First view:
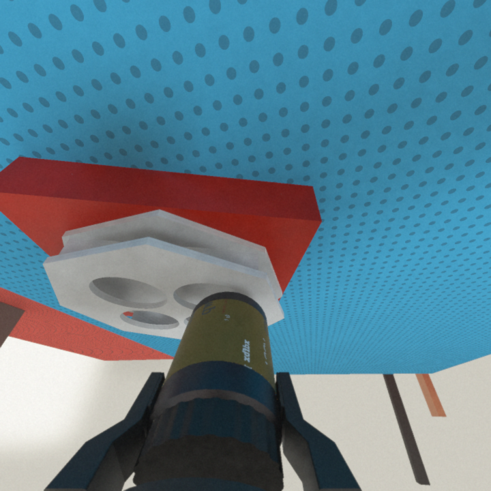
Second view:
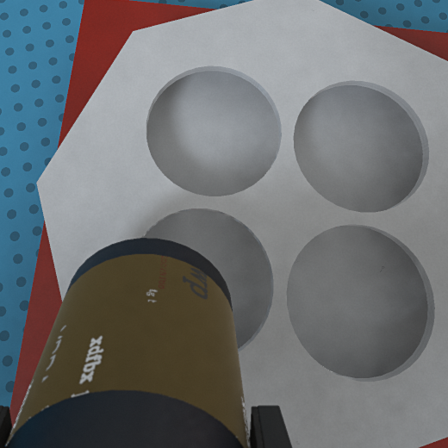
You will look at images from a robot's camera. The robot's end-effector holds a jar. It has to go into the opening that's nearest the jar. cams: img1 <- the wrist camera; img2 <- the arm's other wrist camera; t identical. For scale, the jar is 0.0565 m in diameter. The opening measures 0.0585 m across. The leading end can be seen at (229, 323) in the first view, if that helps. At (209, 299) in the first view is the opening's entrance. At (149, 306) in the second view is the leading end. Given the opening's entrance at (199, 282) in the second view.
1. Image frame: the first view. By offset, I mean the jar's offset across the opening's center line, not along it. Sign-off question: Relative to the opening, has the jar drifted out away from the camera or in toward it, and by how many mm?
In toward the camera, 9.7 mm
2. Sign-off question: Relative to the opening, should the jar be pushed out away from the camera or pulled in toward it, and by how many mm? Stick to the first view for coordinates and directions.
Out away from the camera, 9.7 mm
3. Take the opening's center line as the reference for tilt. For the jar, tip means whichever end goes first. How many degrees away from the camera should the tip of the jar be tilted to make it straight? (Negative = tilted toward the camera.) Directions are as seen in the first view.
-34°
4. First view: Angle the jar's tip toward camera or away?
toward
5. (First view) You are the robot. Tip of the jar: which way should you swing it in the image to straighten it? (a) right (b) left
b
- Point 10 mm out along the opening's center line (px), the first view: (207, 311)
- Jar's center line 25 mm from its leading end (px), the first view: (225, 349)
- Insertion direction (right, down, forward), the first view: [0.02, -0.80, 0.60]
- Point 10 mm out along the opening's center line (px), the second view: (200, 283)
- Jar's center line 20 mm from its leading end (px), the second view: (144, 350)
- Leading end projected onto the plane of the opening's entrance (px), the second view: (152, 301)
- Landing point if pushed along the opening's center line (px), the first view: (230, 296)
